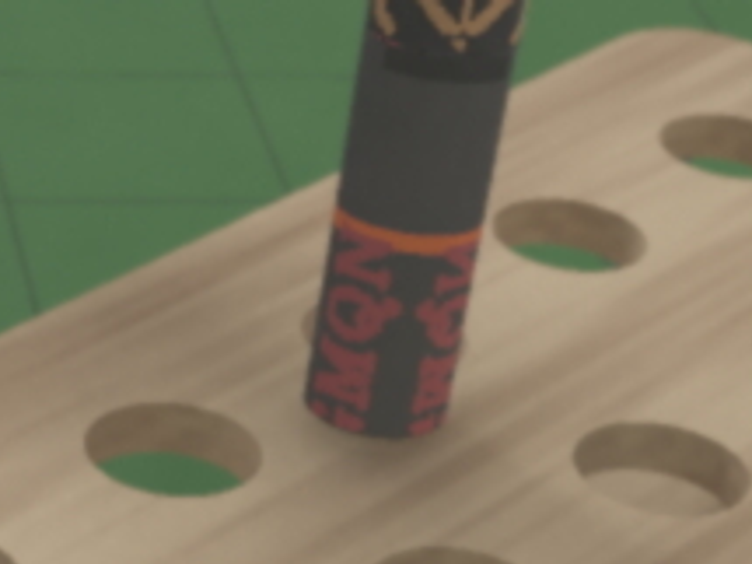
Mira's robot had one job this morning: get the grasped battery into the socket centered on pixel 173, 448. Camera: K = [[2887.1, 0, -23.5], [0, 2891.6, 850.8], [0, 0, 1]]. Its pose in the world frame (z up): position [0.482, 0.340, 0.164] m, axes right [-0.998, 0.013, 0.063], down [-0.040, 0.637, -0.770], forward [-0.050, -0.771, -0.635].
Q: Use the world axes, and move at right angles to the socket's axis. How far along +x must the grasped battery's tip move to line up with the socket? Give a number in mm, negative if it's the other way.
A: +14.9
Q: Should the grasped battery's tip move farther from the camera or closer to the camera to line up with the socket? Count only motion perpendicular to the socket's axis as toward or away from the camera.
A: closer
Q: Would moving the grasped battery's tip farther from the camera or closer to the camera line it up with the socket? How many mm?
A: closer, 7.6 mm
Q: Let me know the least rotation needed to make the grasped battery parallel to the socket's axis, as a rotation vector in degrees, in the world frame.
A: [-7, 2, 0]
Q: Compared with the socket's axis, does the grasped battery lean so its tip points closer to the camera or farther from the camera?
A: closer
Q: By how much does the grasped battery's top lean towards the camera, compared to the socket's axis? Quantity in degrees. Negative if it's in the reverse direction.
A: -8
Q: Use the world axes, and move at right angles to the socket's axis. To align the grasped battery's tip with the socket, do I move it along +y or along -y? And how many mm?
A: +y, 5.2 mm
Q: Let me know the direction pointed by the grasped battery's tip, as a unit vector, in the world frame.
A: [0.03, 0.13, -0.99]
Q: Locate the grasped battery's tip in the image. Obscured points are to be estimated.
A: (373, 411)
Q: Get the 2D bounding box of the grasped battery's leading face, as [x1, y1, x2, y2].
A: [304, 383, 442, 440]
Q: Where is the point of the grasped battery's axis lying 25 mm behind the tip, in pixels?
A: (434, 71)
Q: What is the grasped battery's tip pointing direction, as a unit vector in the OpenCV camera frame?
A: [-0.09, 0.84, 0.53]
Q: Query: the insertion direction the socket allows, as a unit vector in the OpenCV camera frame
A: [-0.06, 0.77, 0.64]
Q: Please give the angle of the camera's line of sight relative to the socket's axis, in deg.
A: 59 deg
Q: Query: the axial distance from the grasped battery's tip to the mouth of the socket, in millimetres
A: 0.8 mm
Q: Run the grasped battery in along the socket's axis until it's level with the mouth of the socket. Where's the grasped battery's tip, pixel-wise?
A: (371, 420)
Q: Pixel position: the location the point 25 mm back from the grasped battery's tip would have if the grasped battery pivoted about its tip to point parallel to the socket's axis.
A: (429, 88)
